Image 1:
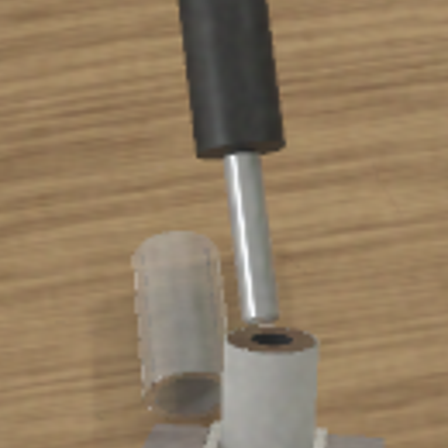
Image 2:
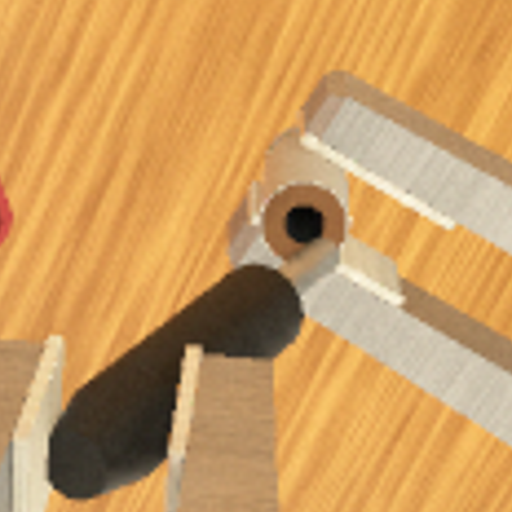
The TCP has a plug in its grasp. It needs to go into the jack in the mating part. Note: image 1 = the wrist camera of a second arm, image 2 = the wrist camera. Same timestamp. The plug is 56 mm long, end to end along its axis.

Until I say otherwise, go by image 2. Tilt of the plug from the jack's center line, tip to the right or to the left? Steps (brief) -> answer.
Tip at [325, 253]
50 mm back along its center line: [110, 435]
If it were straight, that would be at [329, 460]
The difference has a component of 221.0 px to the left
At about 12.05 px/mm, that's 221.0 / 12.05 = 18.3 mm
Its rear end leans asin(18.3 / 50) = 21° that way, so its tip points to the right
=> Right
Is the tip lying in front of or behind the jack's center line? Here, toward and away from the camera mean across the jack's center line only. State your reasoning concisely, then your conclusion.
Image 2: tip at [325, 253], jack at [304, 224]
Image 1: tip at [261, 323], jack at [271, 339]
Let g be the gap along the axis, d the offset away from image 2's camera, and s the offset to the right in image 2
s ≈ 2.3 mm
In image 2 it looks 3.1 mm out along the axis: 0.32 g + 0.95 d - 0.02 s = 3.1
In image 1 it looks 1.6 mm out along the axis: 0.96 g - 0.13 d - 0.26 s = 1.6
Solving: g = 2.6 mm, d = 2.4 mm
=> Behind
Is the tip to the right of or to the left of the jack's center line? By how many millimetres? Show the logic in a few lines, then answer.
Tip at [325, 253], jack at [304, 224]
Gap along the axis ≈ 2.6 mm
Pushed straight in, it lands at [325, 245]
Its miss has a component of 20.8 px to the right
Scale that way ≈ 9.18 px/mm
Offset = 20.8 / 9.18 = 2.3 mm
=> Right, 2.3 mm
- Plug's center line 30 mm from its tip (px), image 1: [227, 39]
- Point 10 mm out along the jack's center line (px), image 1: [275, 246]
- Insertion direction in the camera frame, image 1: [-0.05, 0.98, 0.20]
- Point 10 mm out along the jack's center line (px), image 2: [303, 255]
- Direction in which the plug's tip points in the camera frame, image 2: [0.43, -0.23, 0.87]
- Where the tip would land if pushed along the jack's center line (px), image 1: [260, 348]
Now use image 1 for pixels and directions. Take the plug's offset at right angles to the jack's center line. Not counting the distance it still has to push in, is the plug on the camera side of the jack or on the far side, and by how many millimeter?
On the camera side, 3.1 mm.
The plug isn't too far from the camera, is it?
No, it isn't.
